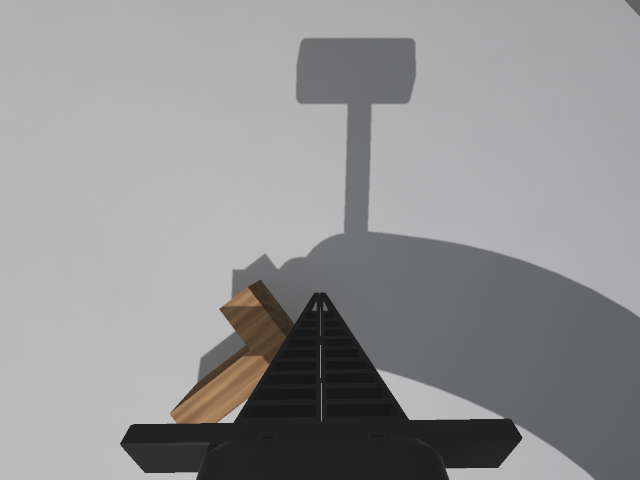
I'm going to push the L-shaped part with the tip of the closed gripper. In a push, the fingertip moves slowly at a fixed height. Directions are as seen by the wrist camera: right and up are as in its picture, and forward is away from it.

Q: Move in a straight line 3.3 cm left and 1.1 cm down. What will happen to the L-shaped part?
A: It slides, and turns counterclockwise by about 10° (seen from above).
